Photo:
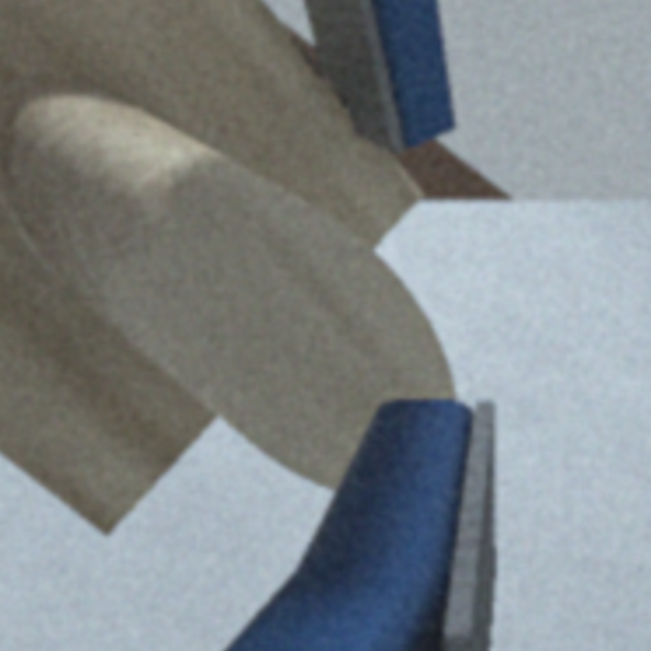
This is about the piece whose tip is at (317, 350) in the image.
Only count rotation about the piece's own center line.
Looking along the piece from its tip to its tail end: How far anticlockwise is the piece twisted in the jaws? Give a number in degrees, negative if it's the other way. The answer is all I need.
+25
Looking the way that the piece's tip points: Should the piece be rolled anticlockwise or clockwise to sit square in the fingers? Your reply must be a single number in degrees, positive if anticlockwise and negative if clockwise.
+25
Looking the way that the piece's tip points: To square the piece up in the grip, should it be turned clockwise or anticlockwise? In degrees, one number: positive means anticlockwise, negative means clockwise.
+25
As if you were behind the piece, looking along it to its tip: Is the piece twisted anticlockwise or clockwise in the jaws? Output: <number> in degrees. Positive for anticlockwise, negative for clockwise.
-25
